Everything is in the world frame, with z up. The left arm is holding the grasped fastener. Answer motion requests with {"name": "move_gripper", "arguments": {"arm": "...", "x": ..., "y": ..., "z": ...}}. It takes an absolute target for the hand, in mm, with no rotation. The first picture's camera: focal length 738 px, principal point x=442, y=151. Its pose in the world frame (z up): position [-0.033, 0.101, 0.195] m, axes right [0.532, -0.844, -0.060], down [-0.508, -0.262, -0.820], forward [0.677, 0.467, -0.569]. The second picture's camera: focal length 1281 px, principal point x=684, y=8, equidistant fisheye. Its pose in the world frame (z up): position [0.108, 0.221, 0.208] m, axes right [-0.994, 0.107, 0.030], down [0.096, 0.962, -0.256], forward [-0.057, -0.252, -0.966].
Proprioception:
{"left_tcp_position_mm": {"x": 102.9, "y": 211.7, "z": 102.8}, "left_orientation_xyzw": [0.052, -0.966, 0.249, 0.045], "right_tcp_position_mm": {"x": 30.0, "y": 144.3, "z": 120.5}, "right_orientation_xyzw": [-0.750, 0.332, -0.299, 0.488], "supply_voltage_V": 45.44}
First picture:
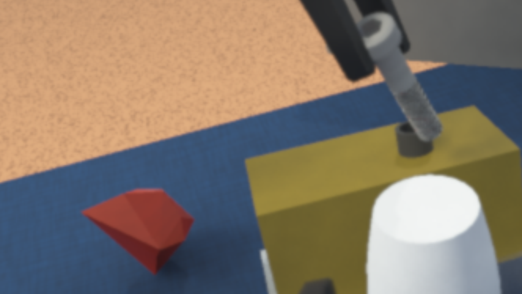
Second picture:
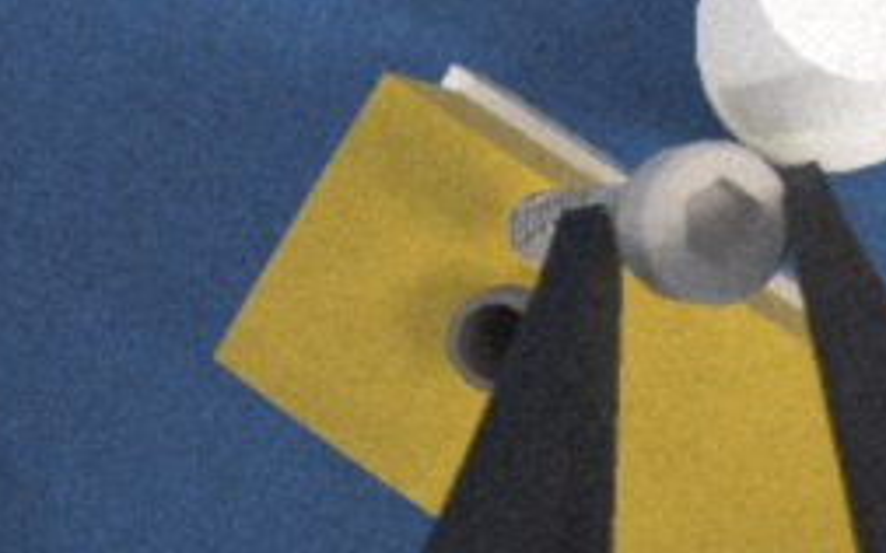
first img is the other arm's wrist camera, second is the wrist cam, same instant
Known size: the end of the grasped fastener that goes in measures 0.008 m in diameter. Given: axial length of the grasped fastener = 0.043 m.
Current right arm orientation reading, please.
[-0.750, 0.332, -0.299, 0.488]
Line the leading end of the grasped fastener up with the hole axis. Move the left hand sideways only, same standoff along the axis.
{"name": "move_gripper", "arguments": {"arm": "left", "x": 109.7, "y": 223.6, "z": 100.6}}
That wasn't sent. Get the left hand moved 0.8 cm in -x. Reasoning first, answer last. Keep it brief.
Now at {"x": 102.9, "y": 211.7, "z": 102.8}
Move by {"x": -8.0, "y": 0.0, "z": 0.0}
x: 102.9 - 8.0 = 94.9
y: 211.7 + 0.0 = 211.7
z: 102.8 + 0.0 = 102.8
Answer: {"name": "move_gripper", "arguments": {"arm": "left", "x": 94.9, "y": 211.7, "z": 102.8}}
